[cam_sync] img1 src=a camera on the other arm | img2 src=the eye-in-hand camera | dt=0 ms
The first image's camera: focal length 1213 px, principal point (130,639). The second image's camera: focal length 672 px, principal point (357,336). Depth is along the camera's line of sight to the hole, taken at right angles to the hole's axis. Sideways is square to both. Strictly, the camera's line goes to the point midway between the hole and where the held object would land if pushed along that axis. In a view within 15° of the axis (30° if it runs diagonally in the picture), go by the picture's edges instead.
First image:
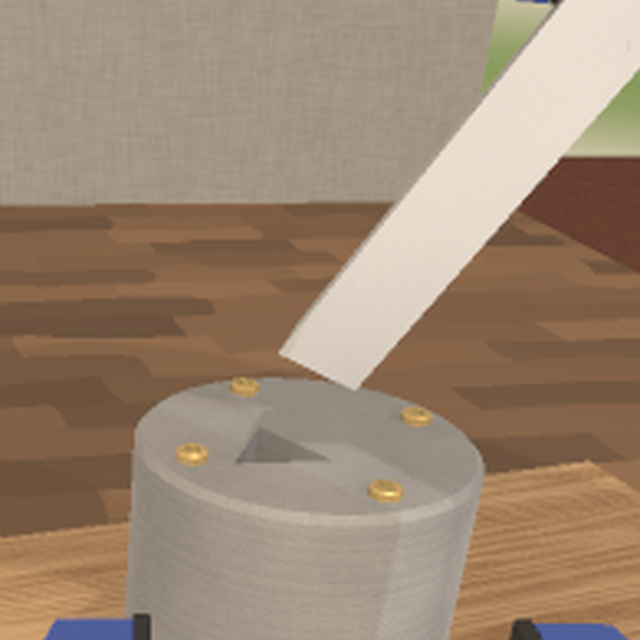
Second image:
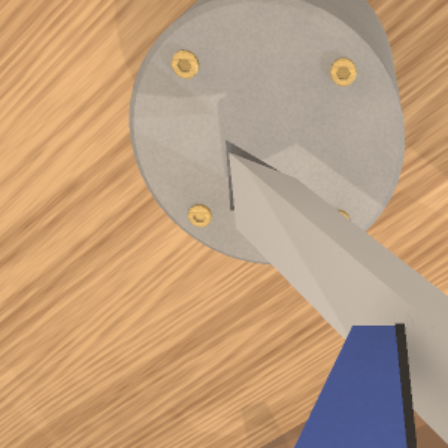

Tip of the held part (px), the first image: (310,355)
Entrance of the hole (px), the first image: (275,449)
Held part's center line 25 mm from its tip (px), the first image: (401,246)
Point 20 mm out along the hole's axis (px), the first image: (287,346)
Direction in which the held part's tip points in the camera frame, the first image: [-0.53, 0.60, 0.60]
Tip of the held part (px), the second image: (254,187)
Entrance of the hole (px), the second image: (250,177)
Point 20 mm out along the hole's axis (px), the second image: (238,211)
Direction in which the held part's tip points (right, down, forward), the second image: [-0.52, -0.52, 0.68]
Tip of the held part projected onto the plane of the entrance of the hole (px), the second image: (263,158)
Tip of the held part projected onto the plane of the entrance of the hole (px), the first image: (299,443)
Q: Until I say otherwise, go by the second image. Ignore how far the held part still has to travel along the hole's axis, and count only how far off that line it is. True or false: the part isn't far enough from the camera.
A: True
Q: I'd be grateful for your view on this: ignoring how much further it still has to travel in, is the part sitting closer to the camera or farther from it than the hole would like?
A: closer
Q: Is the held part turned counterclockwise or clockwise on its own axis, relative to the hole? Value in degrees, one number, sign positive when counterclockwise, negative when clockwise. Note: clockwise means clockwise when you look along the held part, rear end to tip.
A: +2
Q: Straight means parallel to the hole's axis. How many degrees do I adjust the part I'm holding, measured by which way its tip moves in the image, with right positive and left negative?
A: 29°
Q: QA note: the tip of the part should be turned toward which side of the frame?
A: Right
